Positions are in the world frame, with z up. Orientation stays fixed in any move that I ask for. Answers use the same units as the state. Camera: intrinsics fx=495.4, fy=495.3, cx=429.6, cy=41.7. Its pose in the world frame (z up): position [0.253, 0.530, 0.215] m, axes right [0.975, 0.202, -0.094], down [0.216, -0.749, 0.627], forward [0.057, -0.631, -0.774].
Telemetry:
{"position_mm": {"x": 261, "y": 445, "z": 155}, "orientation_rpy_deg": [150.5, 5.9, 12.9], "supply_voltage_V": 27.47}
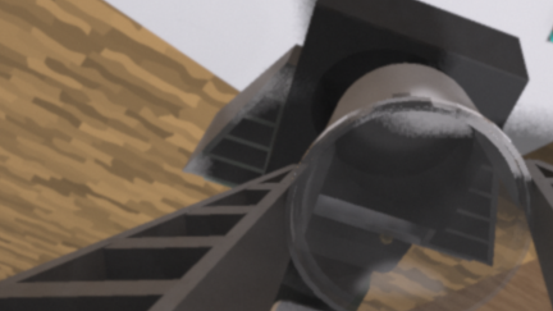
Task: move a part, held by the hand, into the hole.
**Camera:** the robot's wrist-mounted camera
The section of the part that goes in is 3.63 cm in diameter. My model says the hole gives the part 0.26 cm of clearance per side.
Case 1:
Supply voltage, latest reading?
27.47 V
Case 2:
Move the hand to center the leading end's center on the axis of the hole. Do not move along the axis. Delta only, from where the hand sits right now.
{"x": -5, "y": -3, "z": 1}
